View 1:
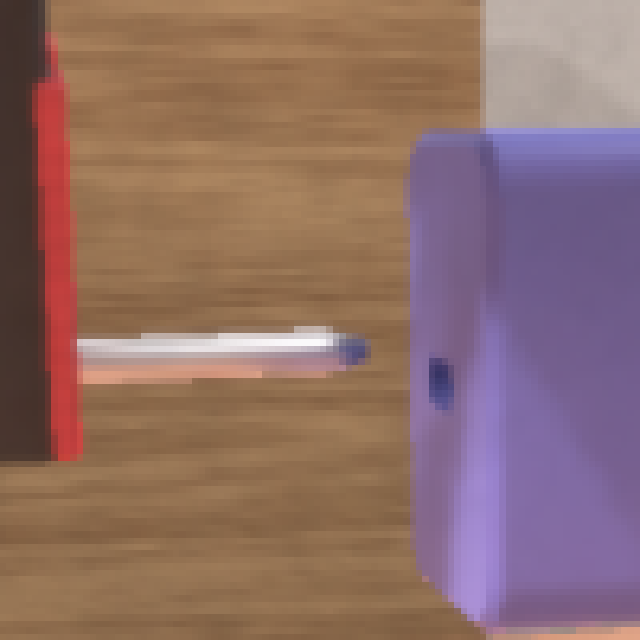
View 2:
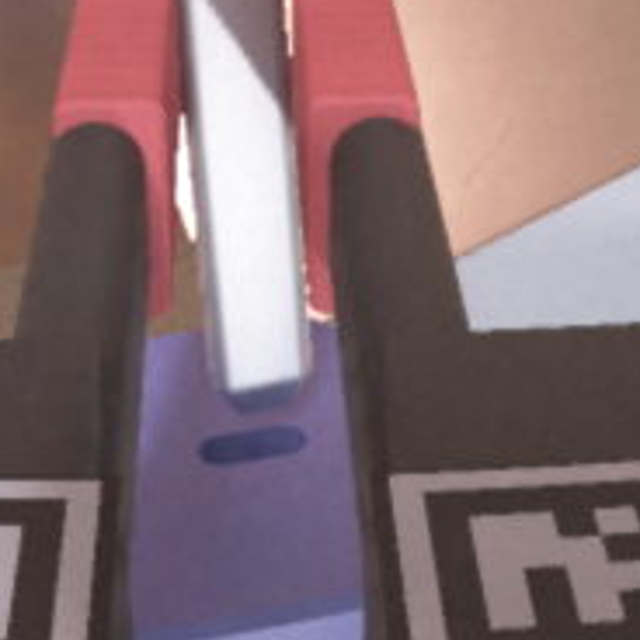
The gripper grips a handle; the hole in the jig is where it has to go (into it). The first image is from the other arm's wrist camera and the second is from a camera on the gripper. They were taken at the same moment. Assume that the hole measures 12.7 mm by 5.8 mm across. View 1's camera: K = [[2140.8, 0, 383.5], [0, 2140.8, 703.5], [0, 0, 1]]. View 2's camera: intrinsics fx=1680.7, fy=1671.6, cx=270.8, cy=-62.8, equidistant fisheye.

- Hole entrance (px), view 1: [440, 383]
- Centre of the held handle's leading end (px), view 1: [362, 349]
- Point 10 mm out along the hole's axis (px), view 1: [357, 387]
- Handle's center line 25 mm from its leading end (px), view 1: [149, 358]
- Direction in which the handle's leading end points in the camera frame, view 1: [0.97, -0.08, 0.23]
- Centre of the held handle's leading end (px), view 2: [264, 402]
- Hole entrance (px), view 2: [252, 445]
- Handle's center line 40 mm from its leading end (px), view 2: [234, 77]
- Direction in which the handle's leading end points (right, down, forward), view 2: [0.07, 0.93, 0.36]
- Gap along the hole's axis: 9 mm
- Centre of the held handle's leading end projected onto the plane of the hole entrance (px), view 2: [267, 466]
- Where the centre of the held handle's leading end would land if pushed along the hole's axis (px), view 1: [438, 346]

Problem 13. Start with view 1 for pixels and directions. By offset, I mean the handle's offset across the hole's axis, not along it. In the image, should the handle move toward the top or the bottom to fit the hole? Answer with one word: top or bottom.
bottom

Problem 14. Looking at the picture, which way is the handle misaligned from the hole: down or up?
Up

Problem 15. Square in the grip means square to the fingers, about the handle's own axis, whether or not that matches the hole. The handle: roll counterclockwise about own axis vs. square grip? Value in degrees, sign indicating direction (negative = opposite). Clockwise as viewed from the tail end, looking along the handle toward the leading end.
13

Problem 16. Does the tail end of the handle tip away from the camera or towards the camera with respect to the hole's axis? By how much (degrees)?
Towards, 2°

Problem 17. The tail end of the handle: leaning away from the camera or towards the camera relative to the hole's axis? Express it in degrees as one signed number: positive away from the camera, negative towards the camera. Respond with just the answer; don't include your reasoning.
-2

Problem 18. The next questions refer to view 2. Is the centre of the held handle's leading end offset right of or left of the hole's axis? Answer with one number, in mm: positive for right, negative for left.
2

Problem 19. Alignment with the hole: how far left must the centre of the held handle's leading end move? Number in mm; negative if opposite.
2

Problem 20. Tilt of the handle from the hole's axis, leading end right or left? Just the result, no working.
Right

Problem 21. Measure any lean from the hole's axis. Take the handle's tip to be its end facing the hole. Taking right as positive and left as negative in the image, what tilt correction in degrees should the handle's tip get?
-2°
